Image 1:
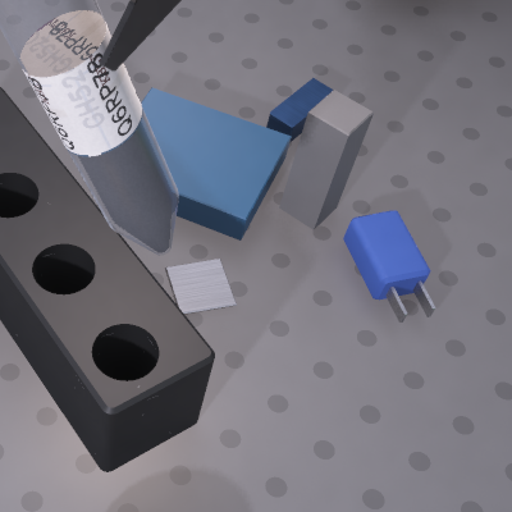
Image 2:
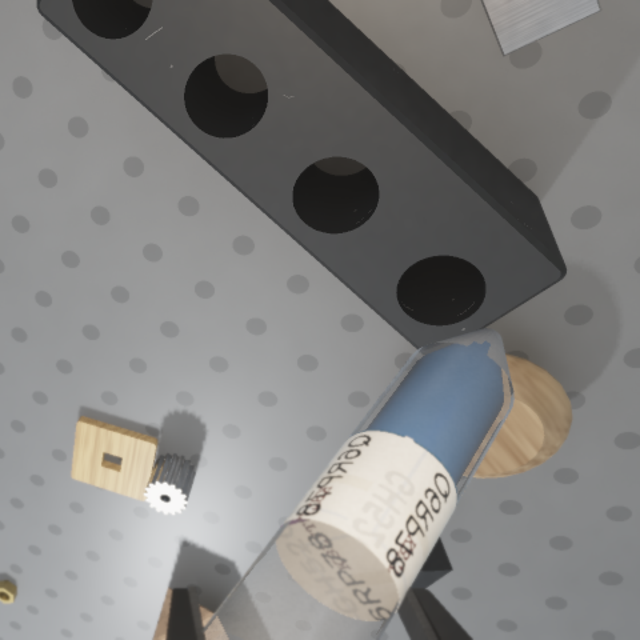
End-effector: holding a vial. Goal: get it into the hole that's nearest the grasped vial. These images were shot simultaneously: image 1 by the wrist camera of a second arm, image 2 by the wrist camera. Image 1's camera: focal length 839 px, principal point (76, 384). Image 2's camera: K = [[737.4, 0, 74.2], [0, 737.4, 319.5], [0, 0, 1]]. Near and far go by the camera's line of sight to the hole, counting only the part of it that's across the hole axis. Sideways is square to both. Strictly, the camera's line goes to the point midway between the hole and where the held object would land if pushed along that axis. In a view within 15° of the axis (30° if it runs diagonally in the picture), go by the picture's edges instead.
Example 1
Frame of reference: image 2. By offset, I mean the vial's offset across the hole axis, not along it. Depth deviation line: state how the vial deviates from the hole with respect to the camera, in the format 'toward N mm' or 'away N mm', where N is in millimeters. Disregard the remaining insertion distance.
toward 10.8 mm
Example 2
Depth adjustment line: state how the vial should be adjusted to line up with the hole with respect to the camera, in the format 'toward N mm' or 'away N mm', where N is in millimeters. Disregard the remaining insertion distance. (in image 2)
away 10.8 mm
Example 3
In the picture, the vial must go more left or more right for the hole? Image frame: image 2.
More left
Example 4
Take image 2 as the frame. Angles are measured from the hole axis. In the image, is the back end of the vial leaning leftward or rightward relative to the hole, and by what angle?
Leftward, 22.6°
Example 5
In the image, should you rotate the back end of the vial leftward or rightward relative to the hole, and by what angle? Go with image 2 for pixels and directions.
Rightward, 22.6°
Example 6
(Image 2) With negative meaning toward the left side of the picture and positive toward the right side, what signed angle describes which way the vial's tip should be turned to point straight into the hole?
-22.6°
